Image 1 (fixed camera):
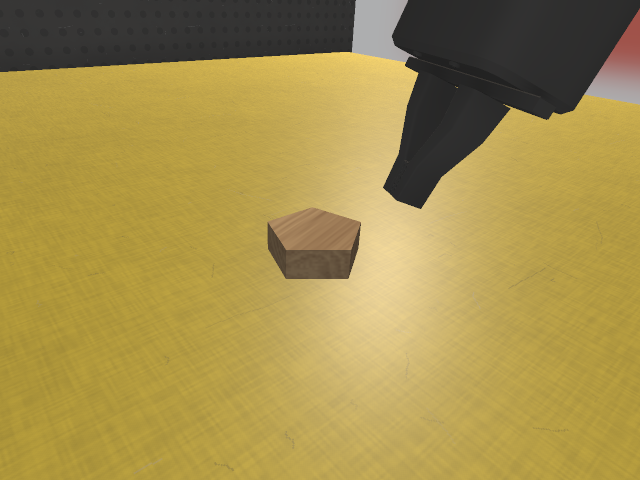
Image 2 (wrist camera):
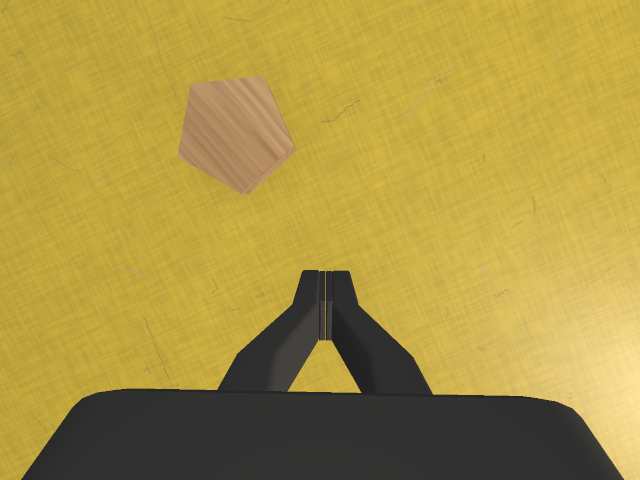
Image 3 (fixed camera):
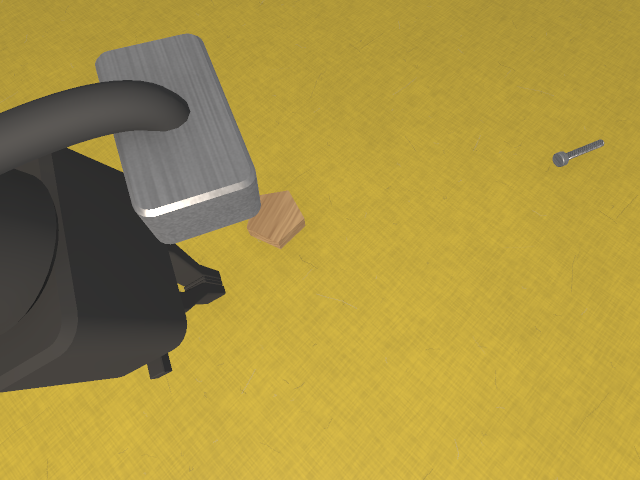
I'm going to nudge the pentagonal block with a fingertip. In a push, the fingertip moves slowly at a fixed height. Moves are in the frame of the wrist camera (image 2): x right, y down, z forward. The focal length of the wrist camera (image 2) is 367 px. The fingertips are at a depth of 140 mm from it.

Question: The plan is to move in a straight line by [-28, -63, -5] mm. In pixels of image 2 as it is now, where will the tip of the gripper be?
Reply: [250, 119]

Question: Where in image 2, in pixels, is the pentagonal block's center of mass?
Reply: [237, 135]

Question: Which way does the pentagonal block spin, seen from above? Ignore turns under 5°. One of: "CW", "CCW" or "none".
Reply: CCW
